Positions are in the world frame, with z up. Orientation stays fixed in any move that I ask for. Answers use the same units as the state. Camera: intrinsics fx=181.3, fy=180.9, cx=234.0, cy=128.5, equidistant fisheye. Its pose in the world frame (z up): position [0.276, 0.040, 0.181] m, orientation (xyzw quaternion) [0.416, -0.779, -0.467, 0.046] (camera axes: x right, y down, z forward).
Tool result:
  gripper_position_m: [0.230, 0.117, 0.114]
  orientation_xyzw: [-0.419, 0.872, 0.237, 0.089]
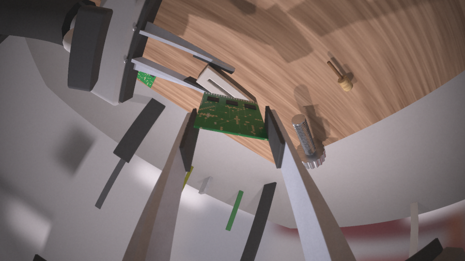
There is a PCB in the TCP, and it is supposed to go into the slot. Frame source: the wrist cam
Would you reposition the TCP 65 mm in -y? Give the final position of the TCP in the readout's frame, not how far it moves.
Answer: [0.230, 0.052, 0.114]
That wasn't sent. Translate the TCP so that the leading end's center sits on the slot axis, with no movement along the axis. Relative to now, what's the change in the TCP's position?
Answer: [0.000, 0.002, 0.001]
